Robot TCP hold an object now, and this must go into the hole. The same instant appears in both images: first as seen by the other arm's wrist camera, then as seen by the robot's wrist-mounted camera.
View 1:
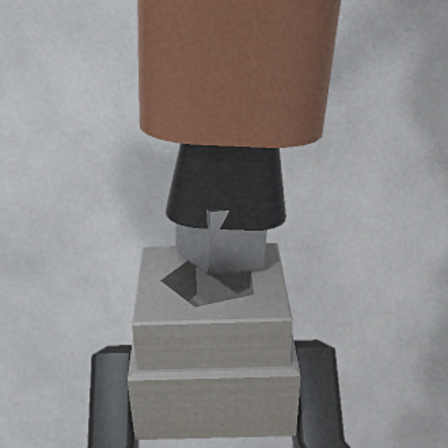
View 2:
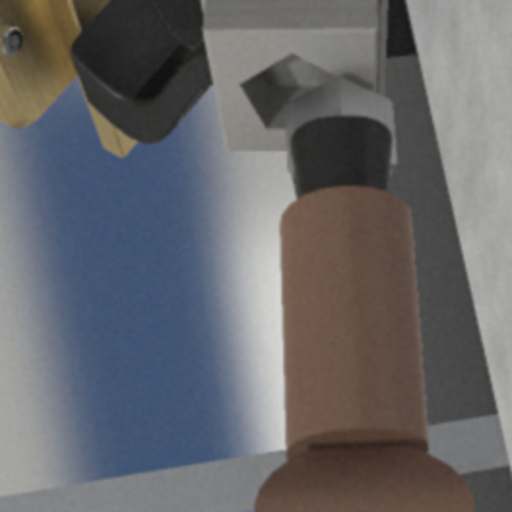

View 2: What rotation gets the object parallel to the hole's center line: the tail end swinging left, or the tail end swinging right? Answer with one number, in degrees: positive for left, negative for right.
3
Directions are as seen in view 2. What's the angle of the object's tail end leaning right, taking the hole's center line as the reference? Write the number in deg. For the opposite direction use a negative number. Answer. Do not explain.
3
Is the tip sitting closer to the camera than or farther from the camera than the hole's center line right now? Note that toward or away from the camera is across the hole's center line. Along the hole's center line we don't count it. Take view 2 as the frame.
farther
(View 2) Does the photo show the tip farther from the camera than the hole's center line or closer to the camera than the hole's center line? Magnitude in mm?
farther, 2 mm
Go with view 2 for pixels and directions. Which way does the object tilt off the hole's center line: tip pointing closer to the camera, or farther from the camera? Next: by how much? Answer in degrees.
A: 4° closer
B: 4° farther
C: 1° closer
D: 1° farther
A
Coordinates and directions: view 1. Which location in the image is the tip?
[223, 255]
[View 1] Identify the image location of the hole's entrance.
[210, 279]
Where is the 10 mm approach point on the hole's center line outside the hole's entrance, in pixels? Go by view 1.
[209, 224]
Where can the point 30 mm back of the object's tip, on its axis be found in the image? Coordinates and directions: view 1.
[234, 69]
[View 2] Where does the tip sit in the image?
[338, 111]
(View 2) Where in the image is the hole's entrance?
[295, 96]
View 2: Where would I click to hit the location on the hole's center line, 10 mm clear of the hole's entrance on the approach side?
[293, 153]
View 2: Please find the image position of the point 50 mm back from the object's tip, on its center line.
[355, 437]
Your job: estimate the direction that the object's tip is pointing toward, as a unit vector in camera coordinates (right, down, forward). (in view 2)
[-0.04, -0.95, 0.30]
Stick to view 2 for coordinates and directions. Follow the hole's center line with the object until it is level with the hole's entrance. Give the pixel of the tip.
[338, 107]
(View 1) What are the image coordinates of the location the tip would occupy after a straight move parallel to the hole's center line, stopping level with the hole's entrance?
[223, 259]
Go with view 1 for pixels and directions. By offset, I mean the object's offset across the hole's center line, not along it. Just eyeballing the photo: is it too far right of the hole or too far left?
It's too far right.
